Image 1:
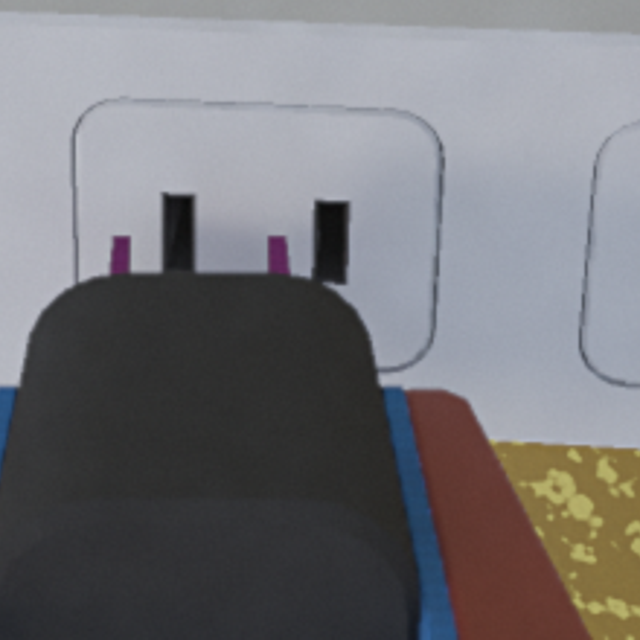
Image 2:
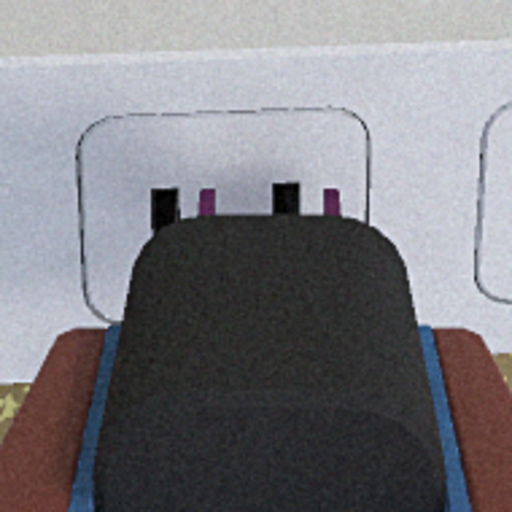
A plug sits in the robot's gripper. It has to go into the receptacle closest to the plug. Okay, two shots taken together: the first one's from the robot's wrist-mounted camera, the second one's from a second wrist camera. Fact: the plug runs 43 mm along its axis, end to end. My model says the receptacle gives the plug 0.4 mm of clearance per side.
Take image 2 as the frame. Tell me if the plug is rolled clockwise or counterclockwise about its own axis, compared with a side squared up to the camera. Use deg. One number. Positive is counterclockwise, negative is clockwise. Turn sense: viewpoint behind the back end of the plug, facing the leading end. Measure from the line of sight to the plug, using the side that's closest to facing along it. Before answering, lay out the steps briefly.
Across its leading end, its midline runs from (201, 214) to (337, 214)
Square to the camera, that would run from (201, 214) to (337, 214)
So it's rolled about 0°
Answer: 0
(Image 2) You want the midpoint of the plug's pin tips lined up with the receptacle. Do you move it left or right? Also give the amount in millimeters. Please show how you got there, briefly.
Leading end at (269, 214), receptacle at (226, 218)
Gap along the axis ≈ 2.4 mm
Pushed straight in, it lands at (267, 203)
Its miss has a component of 43.1 px right
Scale that way ≈ 9.47 px/mm
Offset = 43.1 / 9.47 = 4.6 mm
Answer: left, 4.6 mm
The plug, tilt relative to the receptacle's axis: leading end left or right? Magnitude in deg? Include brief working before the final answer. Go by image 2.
Leading end at (269, 214)
30 mm back along its center line: (269, 399)
If it were straight, that would be at (306, 395)
The difference has a component of 37.5 px left
At about 12.5 px/mm, that's 37.5 / 12.5 = 3.0 mm
Its back end leans asin(3.0 / 30) = 6° that way, so its leading end points right
Answer: right, 6°
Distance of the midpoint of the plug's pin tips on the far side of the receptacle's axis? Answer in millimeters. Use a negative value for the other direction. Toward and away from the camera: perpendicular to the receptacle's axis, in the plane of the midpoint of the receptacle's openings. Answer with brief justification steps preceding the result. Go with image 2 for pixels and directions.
Image 2: leading end at (269, 214), receptacle at (226, 218)
Image 1: leading end at (199, 268), receptacle at (254, 238)
Let g be the gap along the axis, d the offset away from image 2's camera, and s the offset to the right in image 2
s ≈ 4.6 mm
In image 2 it looks 0.2 mm out along the axis: 0.48 g + 0.88 d - 0.03 s = 0.2
In image 1 it looks 3.0 mm out along the axis: 0.49 g - 0.84 d + 0.22 s = 3.0
Solving: g = 2.4 mm, d = -0.9 mm
Answer: -0.9
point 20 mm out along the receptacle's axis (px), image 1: (236, 377)
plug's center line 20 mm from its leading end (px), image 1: (199, 412)
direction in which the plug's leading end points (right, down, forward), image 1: [0.00, -0.30, 0.95]
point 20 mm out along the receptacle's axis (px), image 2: (240, 326)
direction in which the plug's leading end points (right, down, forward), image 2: [0.00, -0.30, 0.95]
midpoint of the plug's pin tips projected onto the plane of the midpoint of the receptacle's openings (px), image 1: (202, 253)
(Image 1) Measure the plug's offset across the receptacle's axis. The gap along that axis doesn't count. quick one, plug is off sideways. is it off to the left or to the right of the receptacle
to the left
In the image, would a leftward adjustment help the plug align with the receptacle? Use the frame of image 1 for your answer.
No
